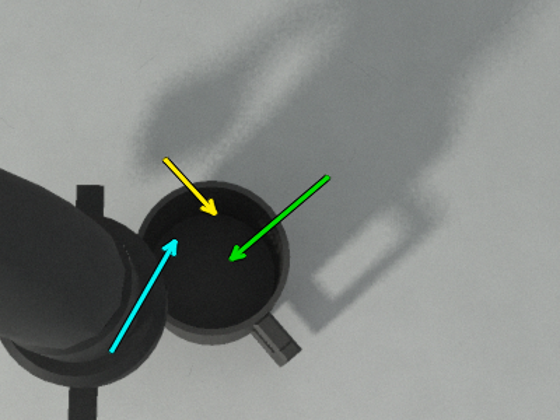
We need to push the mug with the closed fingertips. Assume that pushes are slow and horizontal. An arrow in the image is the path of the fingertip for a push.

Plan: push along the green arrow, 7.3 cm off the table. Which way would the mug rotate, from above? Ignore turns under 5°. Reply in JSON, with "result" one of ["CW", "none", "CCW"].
{"result": "none"}
